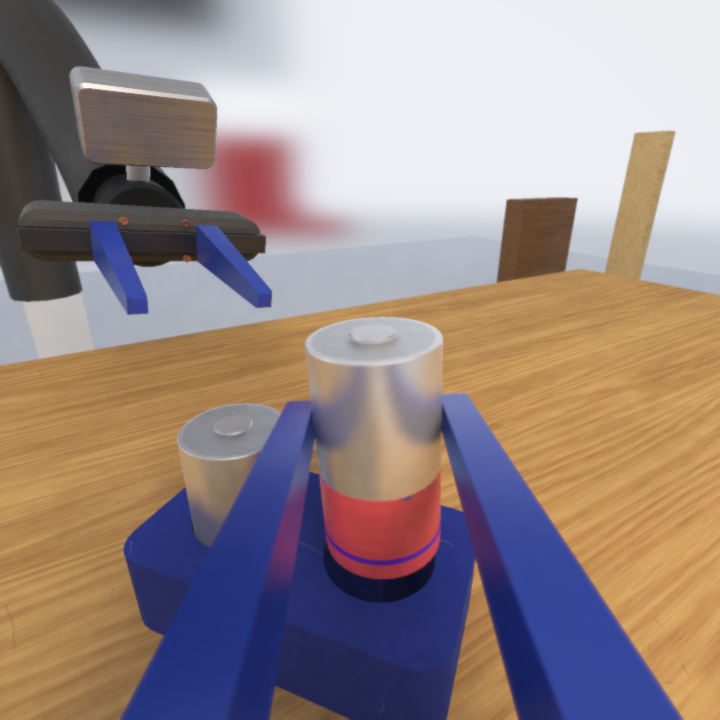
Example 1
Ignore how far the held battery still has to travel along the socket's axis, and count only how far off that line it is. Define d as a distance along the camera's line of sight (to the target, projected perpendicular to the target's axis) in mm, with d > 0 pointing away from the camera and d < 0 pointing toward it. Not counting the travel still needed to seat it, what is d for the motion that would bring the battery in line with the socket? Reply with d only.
1.0
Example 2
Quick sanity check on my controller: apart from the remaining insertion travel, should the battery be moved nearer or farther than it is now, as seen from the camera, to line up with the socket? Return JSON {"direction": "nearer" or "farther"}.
{"direction": "farther"}
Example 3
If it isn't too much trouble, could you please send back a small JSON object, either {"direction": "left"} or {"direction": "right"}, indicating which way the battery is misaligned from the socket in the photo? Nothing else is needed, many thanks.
{"direction": "right"}
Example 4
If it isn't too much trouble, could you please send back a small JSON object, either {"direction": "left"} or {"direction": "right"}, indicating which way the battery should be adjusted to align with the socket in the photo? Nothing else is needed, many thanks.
{"direction": "left"}
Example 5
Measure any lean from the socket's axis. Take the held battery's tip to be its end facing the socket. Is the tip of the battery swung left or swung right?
It's swung right.
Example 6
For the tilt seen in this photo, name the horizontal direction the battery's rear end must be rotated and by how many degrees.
Right, 3°
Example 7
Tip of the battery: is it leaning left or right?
Right.
